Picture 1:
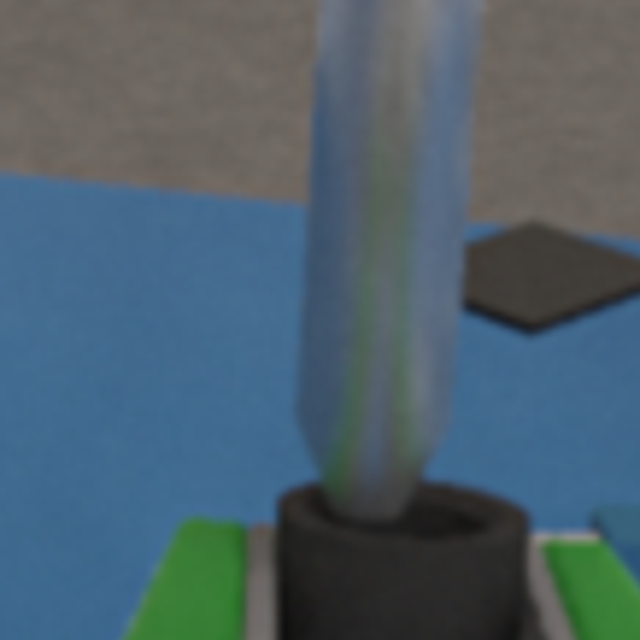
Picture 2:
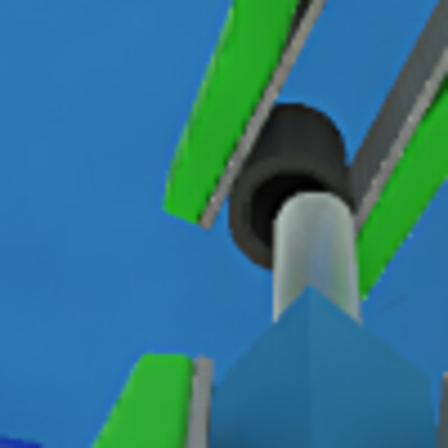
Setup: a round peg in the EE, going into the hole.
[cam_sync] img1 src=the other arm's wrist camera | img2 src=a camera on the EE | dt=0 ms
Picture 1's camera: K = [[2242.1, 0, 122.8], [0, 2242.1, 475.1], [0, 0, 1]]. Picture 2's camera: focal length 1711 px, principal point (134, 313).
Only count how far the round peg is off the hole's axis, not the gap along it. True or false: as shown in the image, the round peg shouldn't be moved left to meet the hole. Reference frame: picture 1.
True
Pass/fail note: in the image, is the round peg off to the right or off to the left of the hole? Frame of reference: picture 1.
Off to the left
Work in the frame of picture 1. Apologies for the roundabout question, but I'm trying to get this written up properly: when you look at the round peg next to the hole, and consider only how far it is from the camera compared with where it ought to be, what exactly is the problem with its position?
It's too close to the camera
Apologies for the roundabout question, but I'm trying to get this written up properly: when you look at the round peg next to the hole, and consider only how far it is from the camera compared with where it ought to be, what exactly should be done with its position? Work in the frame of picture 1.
Move it farther from the camera
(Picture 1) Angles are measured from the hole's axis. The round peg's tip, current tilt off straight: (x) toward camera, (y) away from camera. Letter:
x
